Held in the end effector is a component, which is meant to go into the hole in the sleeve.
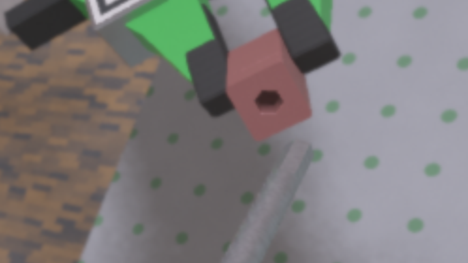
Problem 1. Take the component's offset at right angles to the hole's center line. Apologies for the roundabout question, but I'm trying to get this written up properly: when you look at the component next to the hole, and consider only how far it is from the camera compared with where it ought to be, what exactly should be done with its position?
Move it farther from the camera

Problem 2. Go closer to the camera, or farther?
Farther.

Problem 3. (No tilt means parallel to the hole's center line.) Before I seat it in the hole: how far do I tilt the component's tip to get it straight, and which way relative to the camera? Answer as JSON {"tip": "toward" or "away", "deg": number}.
{"tip": "away", "deg": 5}

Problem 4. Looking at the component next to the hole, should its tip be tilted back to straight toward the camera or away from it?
Its tip should be tilted back away from the camera.

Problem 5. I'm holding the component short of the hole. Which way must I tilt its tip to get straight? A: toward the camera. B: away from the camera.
B

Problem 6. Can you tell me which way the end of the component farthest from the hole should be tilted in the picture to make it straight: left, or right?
Right

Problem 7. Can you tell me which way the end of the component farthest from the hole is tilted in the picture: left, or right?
Left

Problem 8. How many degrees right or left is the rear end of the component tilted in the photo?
16° left.

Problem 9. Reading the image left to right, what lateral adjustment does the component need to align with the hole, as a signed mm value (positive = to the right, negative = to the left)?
-4.0 mm

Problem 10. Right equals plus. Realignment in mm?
-4.0 mm

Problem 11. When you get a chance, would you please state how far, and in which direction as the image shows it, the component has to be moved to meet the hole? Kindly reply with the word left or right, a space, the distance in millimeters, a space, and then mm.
left 4.0 mm

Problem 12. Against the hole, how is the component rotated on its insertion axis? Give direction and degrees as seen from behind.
Clockwise 14°

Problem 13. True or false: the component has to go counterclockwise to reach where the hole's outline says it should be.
True.

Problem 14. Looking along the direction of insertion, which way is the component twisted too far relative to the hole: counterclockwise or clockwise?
clockwise
